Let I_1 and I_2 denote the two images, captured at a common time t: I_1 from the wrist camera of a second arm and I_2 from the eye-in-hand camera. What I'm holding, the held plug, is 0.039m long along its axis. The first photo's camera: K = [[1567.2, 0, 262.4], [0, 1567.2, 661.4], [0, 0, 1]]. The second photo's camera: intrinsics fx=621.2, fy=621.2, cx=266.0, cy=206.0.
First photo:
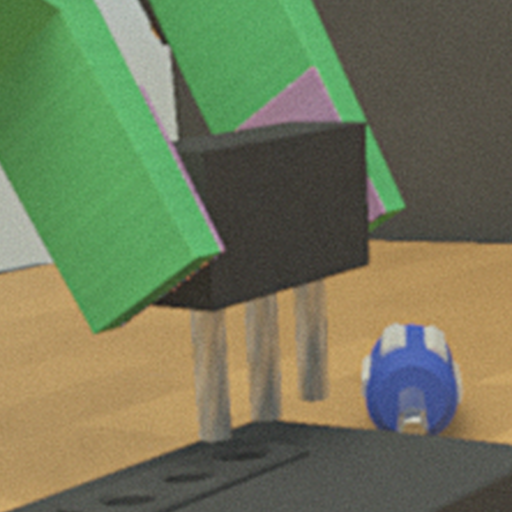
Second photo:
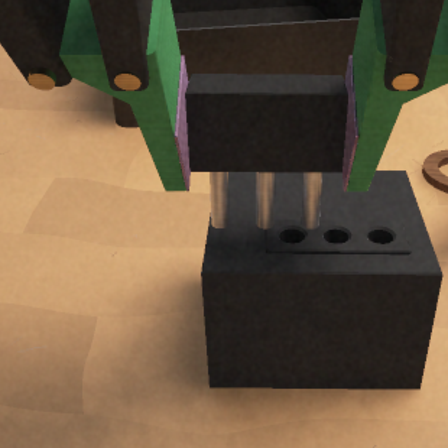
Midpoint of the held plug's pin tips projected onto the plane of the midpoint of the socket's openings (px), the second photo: [265, 235]
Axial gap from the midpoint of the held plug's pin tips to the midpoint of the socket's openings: 3.7 mm
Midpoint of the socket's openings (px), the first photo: [187, 474]
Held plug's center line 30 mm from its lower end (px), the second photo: [266, 120]
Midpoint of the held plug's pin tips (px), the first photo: [266, 416]
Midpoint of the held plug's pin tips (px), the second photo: [265, 224]
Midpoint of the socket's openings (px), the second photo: [336, 234]
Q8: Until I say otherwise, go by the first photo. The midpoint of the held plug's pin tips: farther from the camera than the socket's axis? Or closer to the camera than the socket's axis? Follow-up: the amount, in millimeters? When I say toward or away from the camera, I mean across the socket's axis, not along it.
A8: Farther, 15.1 mm
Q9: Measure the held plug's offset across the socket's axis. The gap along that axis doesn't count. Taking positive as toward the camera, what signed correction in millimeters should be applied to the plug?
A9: +15.1 mm
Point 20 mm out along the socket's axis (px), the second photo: [341, 170]
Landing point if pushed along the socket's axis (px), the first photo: [268, 441]
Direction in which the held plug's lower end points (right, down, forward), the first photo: [0.06, 0.92, 0.40]
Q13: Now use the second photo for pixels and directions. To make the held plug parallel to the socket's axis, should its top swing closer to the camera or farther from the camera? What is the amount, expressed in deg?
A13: Closer, 2°
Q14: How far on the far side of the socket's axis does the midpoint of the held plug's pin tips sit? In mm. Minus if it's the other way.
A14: -1.7
